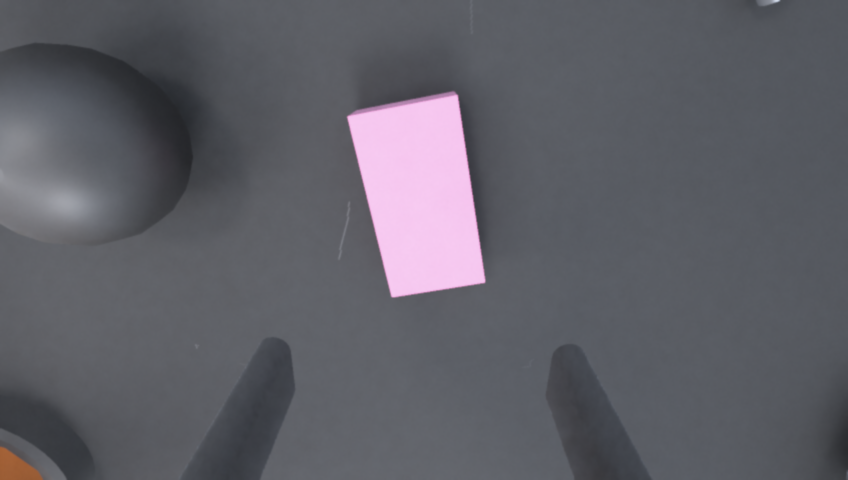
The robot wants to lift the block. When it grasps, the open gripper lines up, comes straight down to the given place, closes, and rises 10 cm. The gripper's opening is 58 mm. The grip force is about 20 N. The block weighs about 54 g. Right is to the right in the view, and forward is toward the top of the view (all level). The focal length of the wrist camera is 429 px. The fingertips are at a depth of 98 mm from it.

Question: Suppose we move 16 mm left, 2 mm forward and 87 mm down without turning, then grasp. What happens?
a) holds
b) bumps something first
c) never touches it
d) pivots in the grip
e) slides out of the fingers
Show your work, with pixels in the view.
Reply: Open fingertips: [315, 225] and [456, 228]
Their height above the table: 11 mm
Way in: a finger hits the block at [457, 251].
Answer: b
